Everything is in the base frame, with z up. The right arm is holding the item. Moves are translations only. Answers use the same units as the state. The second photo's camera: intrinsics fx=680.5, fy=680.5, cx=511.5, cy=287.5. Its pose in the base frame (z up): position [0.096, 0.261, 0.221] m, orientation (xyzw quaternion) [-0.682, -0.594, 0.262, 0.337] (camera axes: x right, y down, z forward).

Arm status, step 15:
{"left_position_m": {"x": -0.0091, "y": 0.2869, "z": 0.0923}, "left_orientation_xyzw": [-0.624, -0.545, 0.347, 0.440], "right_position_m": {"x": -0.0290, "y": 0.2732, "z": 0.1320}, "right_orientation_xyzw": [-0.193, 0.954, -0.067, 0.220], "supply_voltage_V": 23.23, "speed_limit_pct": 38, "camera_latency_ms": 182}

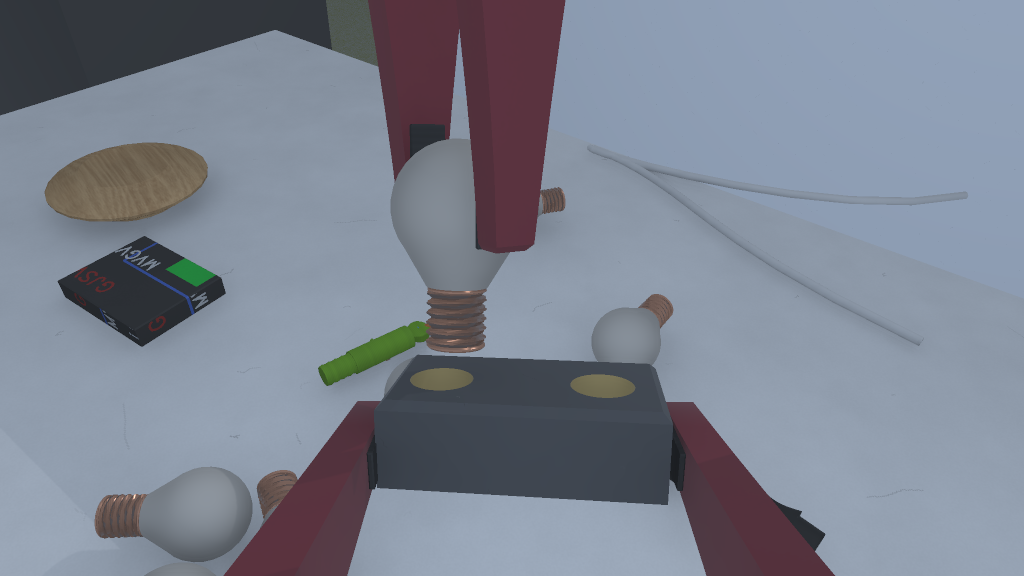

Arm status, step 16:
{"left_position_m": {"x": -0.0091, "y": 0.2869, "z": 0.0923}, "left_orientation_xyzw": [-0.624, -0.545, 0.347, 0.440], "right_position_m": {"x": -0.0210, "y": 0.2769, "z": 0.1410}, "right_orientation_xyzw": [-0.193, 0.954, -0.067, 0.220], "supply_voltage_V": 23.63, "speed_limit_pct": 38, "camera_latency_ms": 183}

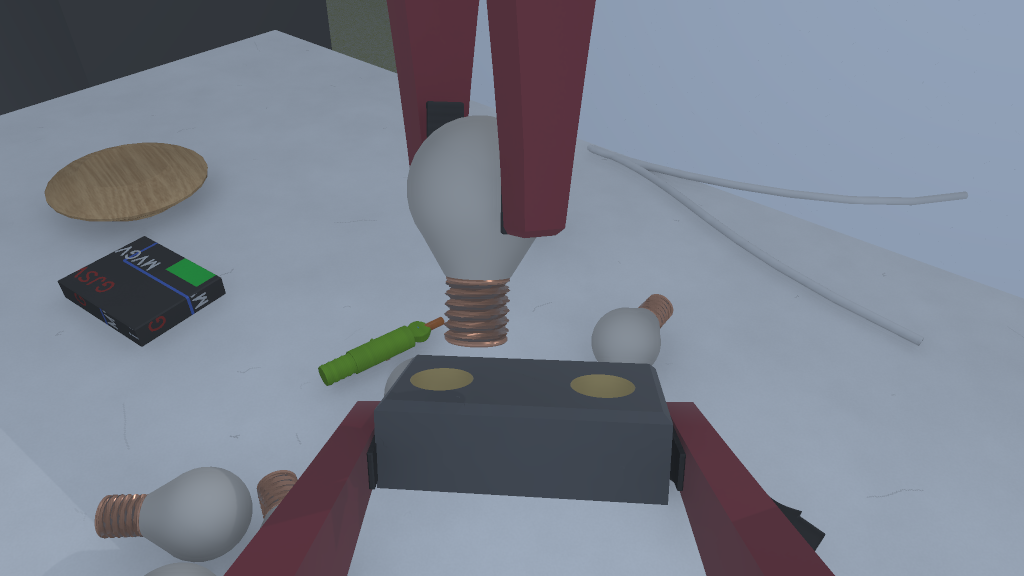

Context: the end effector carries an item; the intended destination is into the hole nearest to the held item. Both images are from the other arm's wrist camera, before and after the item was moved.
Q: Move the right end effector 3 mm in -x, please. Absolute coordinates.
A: {"x": -0.0240, "y": 0.2769, "z": 0.1410}
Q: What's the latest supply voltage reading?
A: 23.63 V
